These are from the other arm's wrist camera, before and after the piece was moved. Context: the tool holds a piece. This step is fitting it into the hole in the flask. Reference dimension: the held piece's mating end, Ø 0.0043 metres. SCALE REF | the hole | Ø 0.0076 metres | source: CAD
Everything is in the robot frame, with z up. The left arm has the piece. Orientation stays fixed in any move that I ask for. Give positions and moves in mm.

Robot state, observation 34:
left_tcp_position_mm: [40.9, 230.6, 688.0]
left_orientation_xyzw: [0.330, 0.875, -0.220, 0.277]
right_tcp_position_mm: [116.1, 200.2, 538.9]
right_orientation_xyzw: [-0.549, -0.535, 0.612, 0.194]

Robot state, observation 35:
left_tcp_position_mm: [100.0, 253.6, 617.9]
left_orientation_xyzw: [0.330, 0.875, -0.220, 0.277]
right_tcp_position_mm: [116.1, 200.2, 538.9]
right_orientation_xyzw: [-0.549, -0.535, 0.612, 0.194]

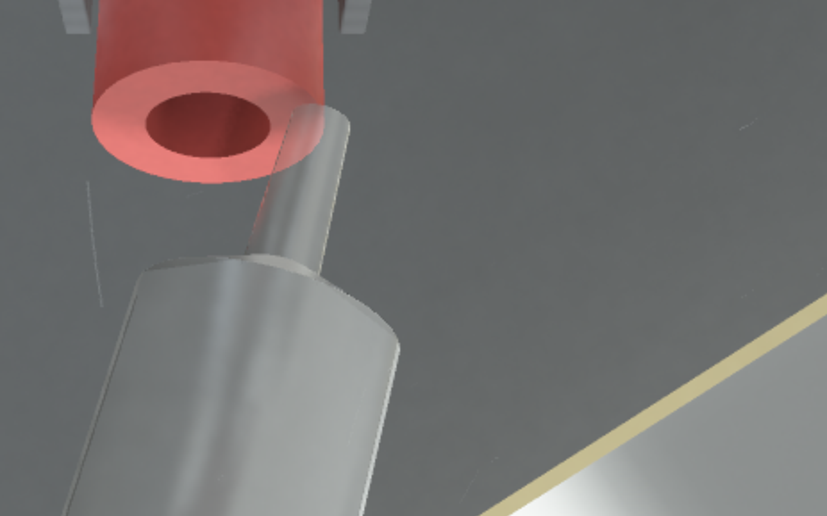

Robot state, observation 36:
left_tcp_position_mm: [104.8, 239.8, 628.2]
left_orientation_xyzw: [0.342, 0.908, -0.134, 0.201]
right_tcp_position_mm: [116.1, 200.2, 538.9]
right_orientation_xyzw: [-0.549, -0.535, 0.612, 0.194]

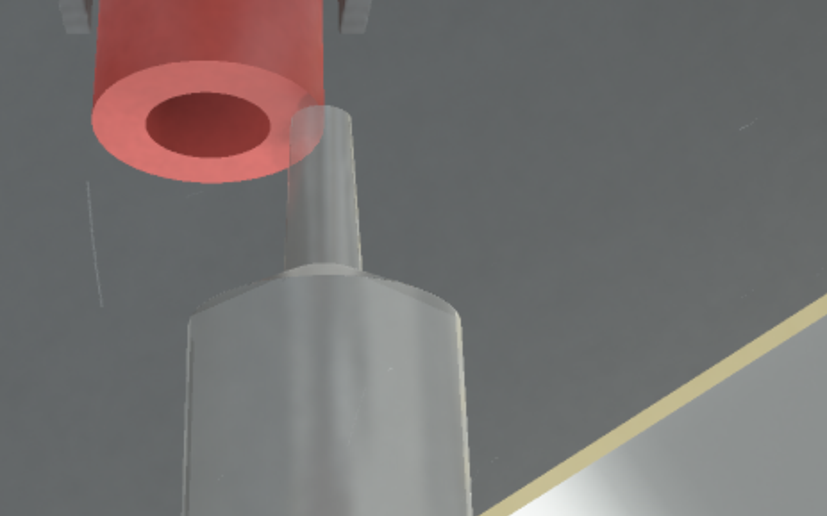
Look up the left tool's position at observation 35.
[100.0, 253.6, 617.9]
